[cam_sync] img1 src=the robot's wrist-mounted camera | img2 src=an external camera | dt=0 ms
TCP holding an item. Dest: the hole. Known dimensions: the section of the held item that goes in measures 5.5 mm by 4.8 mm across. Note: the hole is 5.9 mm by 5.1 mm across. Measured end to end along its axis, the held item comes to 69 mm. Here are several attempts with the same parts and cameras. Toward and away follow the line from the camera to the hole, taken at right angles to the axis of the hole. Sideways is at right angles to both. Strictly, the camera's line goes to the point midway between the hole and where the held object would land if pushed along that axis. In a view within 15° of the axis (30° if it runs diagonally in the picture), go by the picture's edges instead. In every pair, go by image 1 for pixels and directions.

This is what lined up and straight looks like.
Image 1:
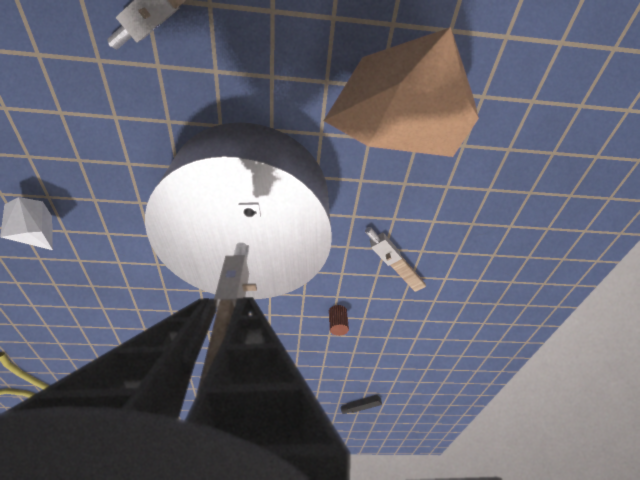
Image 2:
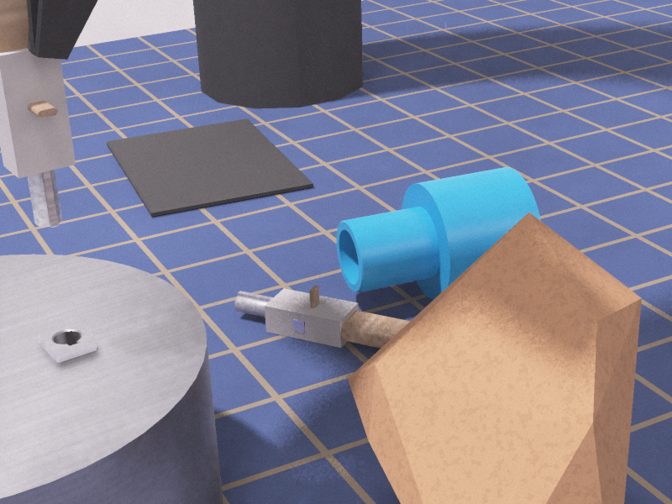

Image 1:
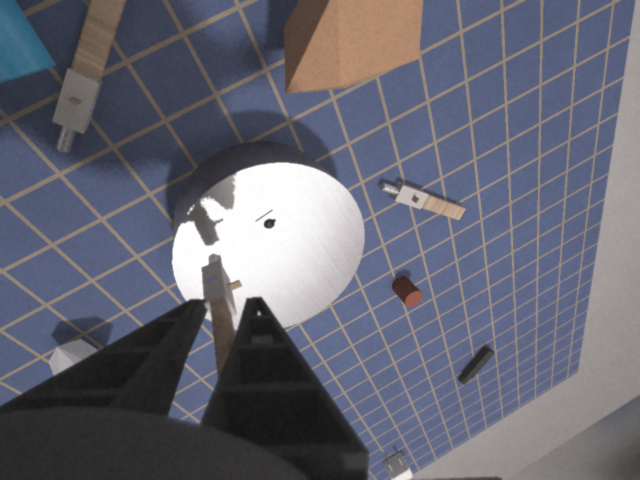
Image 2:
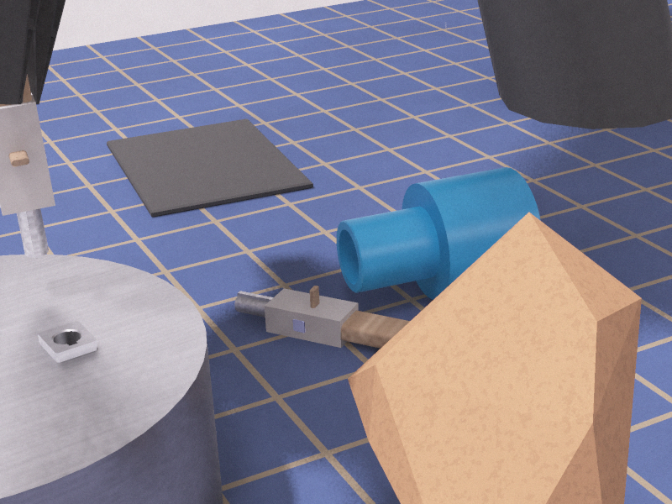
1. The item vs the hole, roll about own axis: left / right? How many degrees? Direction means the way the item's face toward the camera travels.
right, 14°
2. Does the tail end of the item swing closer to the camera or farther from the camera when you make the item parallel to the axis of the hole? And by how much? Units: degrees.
closer, 2°
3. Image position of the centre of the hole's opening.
(269, 223)
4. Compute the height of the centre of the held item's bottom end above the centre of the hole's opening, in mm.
6.1 mm

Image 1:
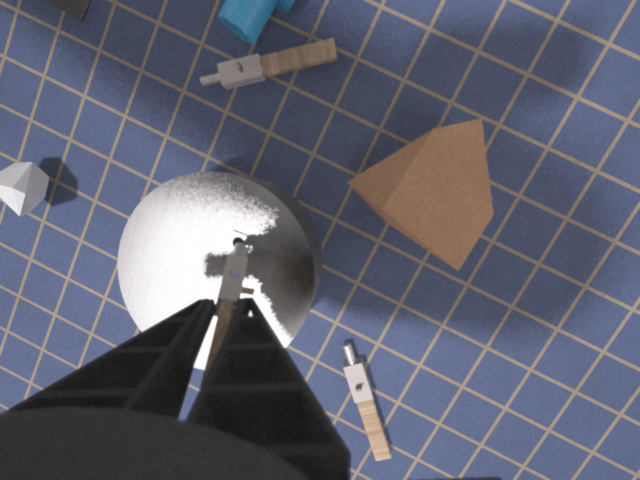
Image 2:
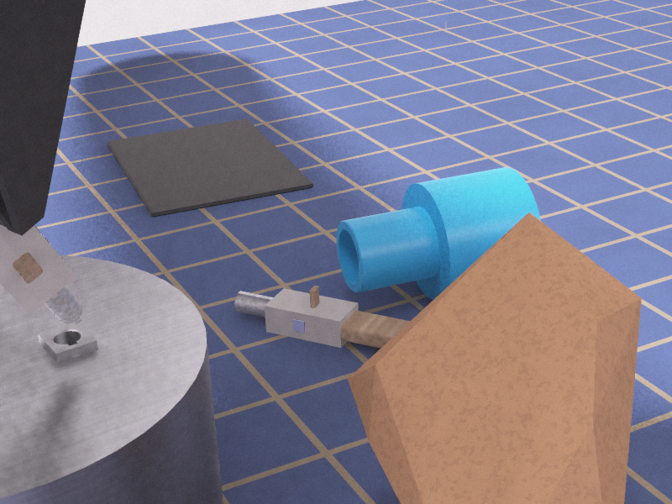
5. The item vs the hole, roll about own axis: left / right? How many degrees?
0°
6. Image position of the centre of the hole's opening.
(238, 242)
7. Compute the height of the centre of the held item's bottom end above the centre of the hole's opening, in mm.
6.2 mm

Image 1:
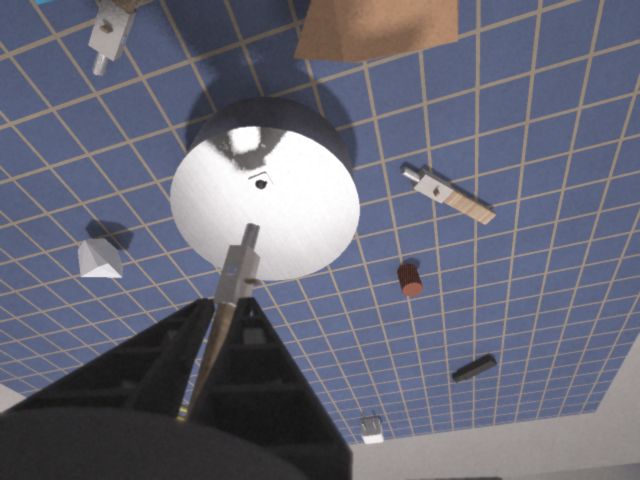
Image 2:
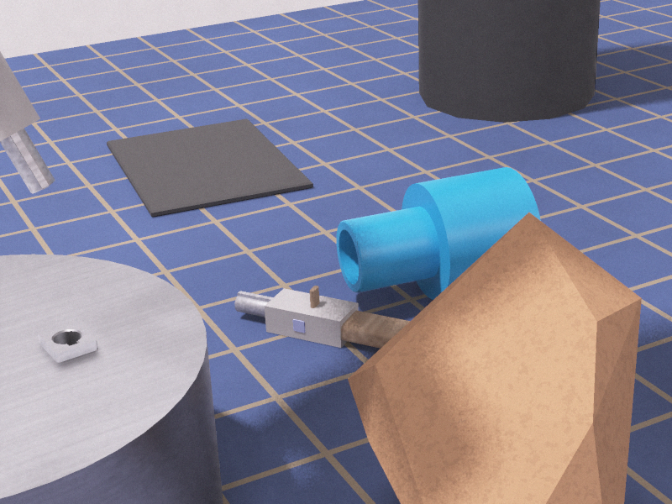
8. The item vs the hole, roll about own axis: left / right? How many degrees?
right, 6°
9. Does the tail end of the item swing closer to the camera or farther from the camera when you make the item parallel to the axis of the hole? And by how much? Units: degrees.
closer, 25°
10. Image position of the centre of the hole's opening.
(260, 184)
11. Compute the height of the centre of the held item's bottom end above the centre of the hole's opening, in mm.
30.2 mm

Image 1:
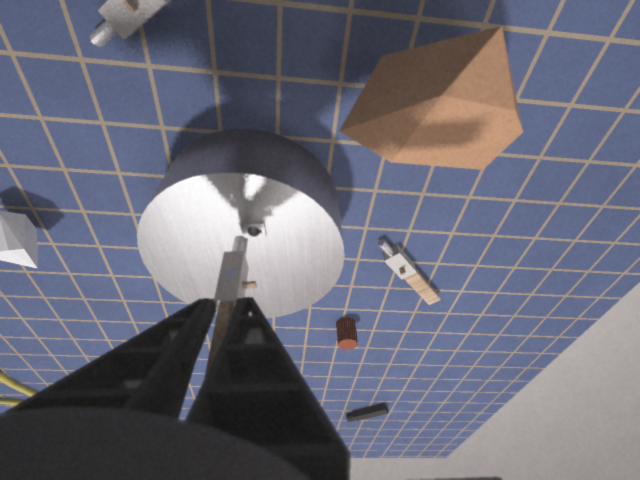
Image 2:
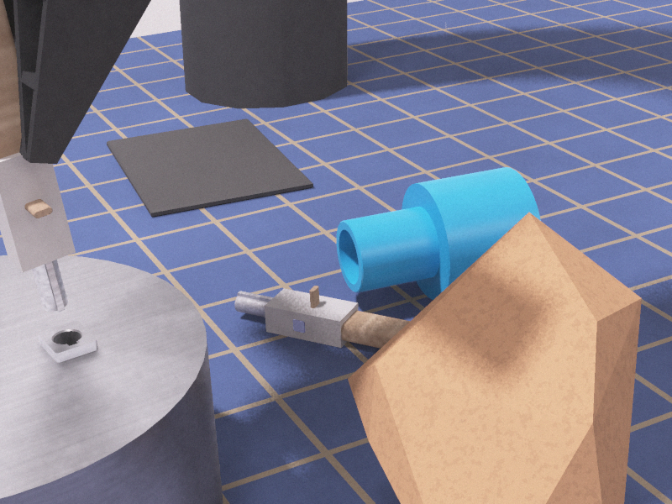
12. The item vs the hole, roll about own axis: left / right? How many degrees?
0°
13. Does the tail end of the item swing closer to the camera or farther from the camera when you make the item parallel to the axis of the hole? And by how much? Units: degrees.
closer, 5°
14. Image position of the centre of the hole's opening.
(253, 231)
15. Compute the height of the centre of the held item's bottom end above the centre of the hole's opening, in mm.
4.6 mm
